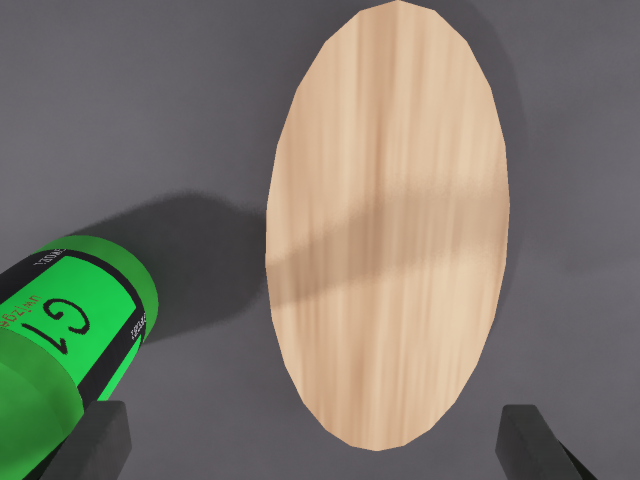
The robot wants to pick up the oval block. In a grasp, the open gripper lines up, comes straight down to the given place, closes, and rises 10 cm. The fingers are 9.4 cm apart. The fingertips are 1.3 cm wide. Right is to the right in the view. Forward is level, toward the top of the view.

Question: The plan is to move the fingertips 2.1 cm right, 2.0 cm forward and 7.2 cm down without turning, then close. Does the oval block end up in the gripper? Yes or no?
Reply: Yes

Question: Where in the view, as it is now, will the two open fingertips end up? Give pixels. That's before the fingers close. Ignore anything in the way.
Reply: [249, 249] and [493, 252]

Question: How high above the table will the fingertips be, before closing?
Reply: 0.6 cm
